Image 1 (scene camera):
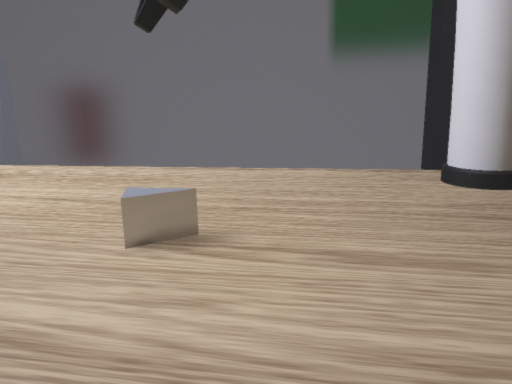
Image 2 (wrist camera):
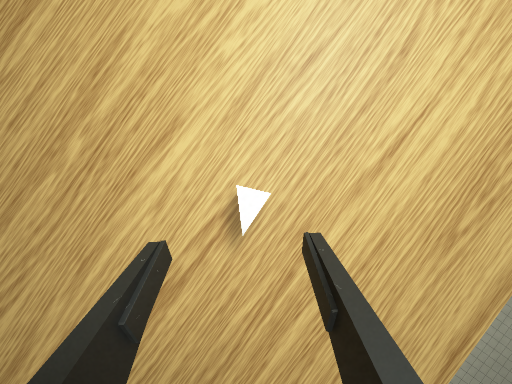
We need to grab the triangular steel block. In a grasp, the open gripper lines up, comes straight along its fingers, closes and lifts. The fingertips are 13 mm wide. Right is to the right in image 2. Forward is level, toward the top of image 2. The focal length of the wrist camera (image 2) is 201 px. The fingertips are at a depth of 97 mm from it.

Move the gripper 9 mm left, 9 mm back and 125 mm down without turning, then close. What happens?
It's held firmly, and lifts cleanly.
